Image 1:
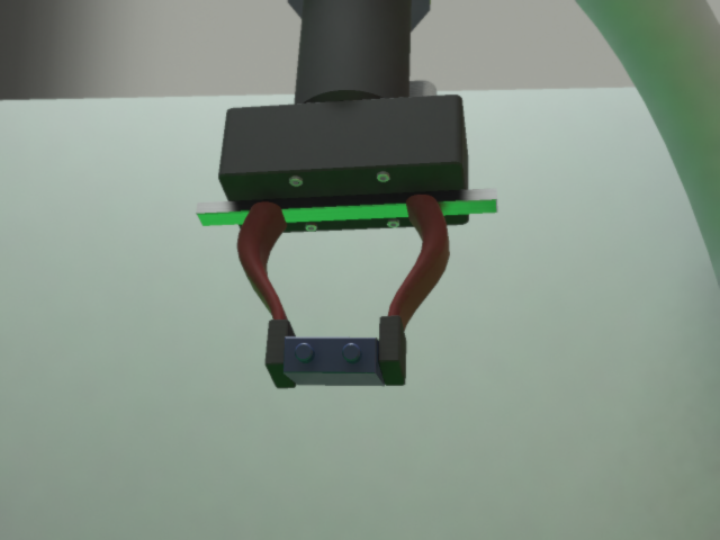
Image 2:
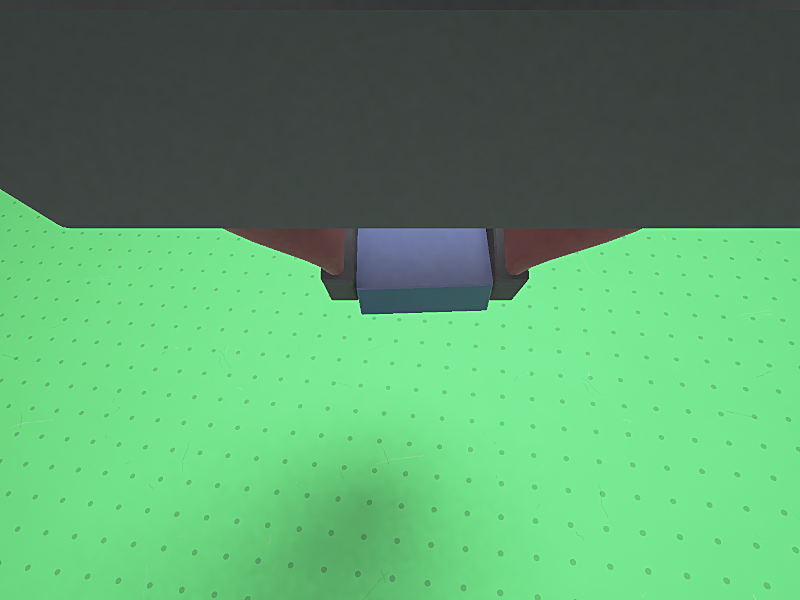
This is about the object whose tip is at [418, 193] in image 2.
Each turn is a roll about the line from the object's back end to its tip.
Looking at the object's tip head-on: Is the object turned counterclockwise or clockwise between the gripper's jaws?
Clockwise

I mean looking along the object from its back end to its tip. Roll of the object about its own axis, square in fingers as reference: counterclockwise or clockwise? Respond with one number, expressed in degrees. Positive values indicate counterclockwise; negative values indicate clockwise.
2
